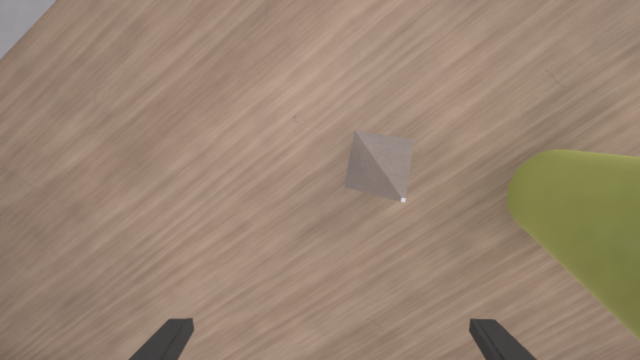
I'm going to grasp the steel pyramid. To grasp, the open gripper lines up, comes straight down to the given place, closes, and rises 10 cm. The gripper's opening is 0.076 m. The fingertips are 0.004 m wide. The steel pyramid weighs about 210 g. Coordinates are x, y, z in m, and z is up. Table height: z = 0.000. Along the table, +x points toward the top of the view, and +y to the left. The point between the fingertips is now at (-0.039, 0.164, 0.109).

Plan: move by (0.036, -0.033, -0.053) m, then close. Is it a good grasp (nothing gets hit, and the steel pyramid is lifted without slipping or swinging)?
No.

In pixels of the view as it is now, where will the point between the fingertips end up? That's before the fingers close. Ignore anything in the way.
(412, 157)

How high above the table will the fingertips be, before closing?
0.057 m

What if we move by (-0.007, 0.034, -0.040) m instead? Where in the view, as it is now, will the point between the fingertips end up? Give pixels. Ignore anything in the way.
(244, 267)

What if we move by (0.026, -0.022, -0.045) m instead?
(385, 186)

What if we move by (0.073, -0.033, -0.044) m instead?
(424, 60)
